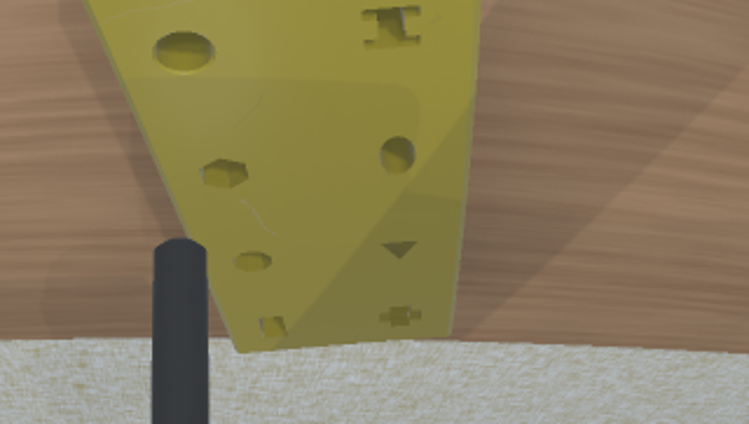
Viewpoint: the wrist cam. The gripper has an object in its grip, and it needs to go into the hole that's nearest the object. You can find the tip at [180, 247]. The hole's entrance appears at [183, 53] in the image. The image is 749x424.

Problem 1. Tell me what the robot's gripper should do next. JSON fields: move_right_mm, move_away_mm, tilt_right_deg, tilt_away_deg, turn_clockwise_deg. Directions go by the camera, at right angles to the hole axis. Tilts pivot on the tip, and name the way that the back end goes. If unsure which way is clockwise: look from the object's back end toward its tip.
{"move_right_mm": 0.6, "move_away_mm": -0.3, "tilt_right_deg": 0, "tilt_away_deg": 0, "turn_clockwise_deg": 0}
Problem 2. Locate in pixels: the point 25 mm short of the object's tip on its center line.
[180, 399]
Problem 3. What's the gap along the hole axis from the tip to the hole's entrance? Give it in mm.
41.2 mm
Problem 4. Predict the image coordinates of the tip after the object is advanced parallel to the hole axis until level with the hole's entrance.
[180, 54]
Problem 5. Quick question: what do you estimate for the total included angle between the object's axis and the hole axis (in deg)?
0°
